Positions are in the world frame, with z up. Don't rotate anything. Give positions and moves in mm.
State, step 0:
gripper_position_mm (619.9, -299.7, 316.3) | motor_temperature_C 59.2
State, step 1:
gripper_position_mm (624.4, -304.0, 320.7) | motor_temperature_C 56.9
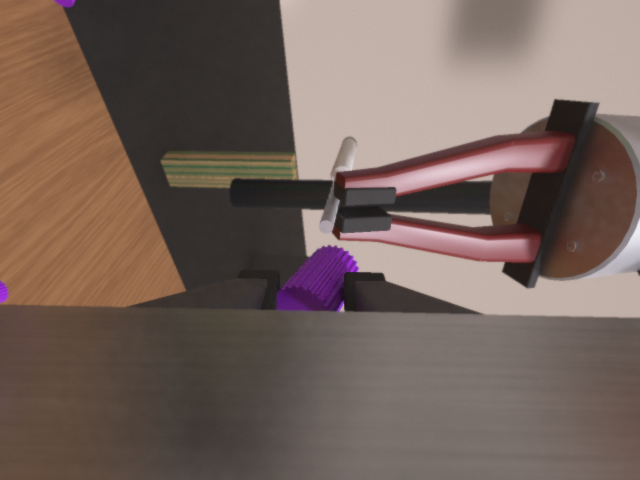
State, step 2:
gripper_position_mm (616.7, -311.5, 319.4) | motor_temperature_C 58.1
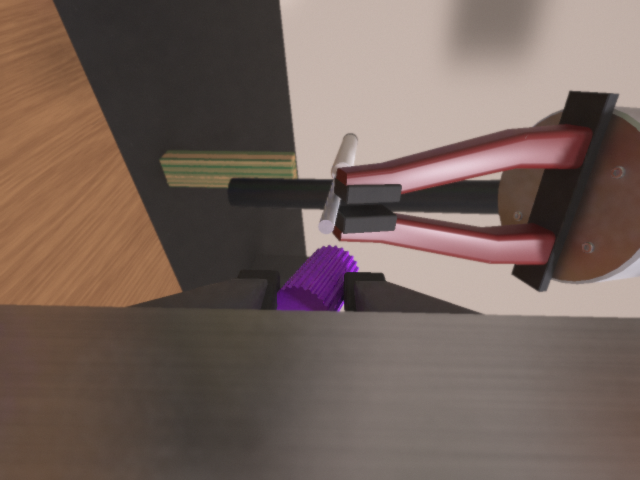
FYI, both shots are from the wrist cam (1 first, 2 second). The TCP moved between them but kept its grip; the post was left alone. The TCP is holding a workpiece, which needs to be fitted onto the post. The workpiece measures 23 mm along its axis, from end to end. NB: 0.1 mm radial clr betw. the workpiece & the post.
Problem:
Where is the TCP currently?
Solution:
(616.7, -311.5, 319.4)
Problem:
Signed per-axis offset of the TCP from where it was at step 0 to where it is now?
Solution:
(-3.2, -11.8, 3.1)
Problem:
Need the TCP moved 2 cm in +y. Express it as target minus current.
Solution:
(0.0, 20.0, 0.0)
